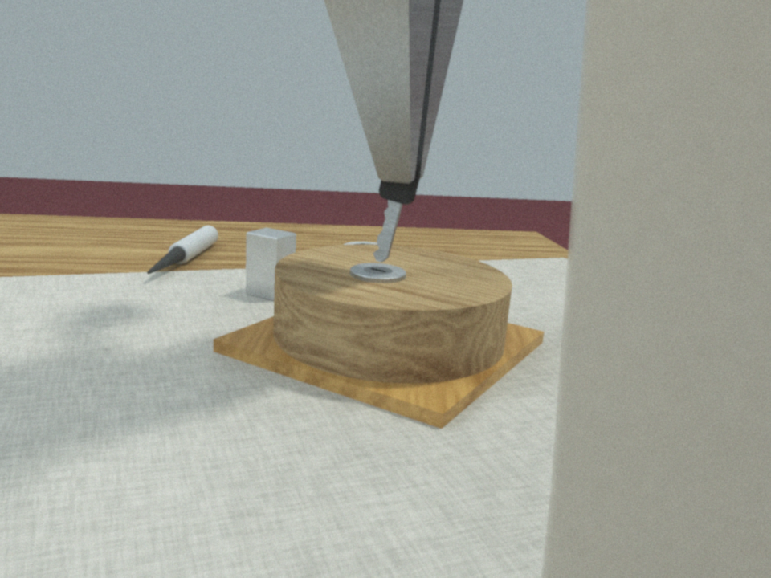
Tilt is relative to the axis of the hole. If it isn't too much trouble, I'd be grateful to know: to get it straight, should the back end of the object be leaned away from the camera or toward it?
Toward

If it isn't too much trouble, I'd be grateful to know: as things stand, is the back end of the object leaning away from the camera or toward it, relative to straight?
Away

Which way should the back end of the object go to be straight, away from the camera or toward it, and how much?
Toward the camera, 7 degrees.

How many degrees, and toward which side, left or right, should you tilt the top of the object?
10 degrees, left

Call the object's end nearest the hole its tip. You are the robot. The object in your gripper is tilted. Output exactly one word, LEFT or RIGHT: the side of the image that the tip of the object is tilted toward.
LEFT

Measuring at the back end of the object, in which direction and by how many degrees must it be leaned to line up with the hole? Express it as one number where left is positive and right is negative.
+10°
